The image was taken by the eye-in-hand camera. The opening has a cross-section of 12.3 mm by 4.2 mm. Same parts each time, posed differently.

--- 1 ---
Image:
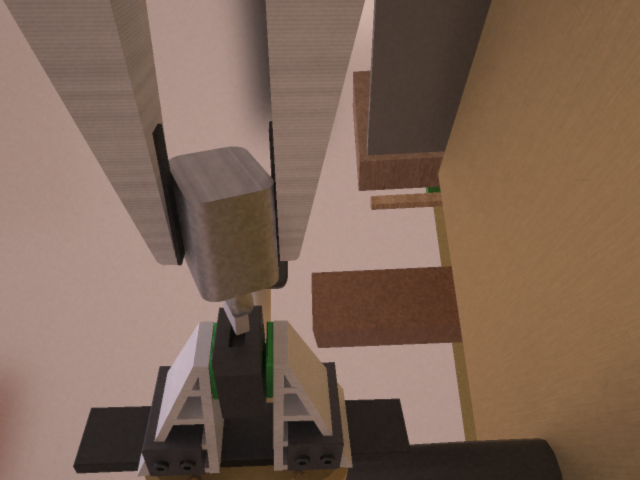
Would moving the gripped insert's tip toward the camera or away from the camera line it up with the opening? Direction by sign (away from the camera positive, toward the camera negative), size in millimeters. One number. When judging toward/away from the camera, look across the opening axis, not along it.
-0.1

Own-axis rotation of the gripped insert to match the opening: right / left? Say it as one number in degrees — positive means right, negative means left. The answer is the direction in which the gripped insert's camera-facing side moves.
-22

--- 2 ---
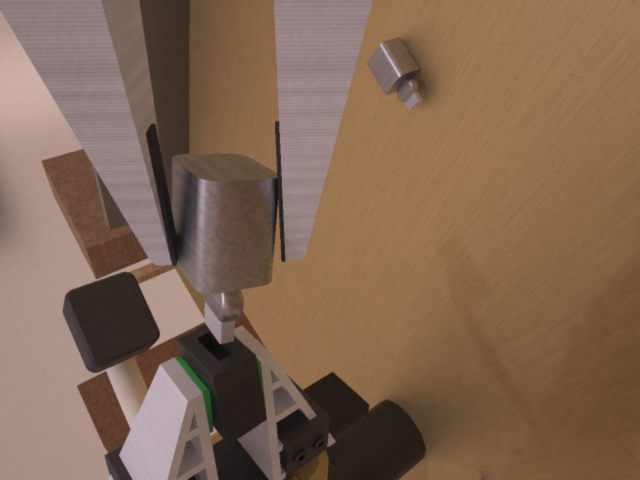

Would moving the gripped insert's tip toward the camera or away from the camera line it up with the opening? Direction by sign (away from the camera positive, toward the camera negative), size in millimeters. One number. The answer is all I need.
-0.8

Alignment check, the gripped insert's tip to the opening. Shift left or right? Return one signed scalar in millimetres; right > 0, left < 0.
-1.8

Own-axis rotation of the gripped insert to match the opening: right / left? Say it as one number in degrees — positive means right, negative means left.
8

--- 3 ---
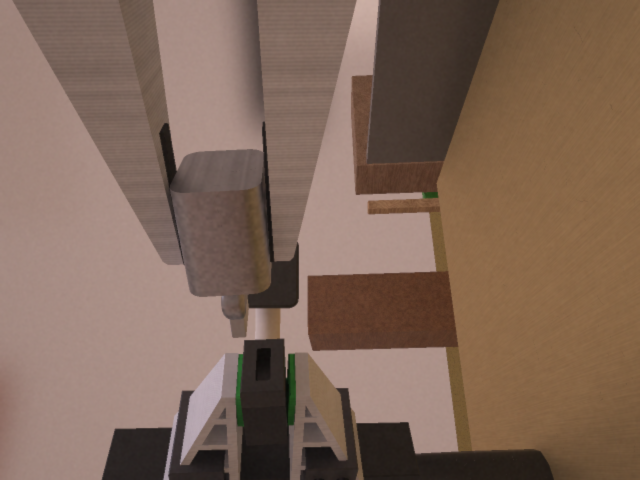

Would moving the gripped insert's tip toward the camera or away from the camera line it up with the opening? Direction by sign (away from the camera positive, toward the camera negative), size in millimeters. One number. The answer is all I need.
1.5

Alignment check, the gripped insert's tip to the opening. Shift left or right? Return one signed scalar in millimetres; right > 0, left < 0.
5.0

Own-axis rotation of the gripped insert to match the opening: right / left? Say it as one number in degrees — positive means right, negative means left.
0

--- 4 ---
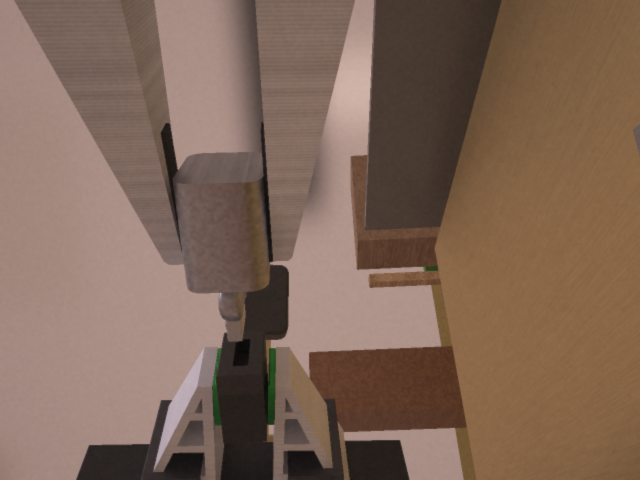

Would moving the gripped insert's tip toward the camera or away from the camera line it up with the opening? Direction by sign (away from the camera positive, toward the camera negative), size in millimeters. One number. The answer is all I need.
5.4

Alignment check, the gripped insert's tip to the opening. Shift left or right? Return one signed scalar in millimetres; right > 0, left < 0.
0.7

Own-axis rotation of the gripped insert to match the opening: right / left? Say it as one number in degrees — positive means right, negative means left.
0

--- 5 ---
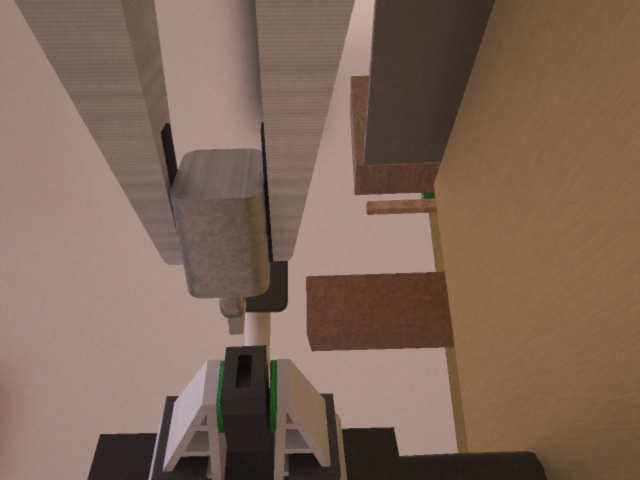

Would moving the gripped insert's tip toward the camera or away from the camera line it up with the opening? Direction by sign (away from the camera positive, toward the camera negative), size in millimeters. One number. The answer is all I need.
0.0

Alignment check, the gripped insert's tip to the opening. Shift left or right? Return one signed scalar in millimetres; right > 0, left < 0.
0.0

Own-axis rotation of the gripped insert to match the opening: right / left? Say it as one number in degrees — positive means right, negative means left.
0
